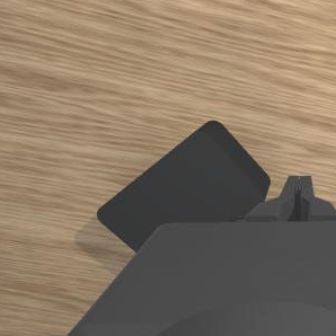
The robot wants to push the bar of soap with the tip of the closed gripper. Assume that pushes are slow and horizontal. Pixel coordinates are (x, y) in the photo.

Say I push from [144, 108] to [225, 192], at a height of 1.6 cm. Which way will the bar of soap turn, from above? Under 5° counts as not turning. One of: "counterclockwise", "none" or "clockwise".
clockwise
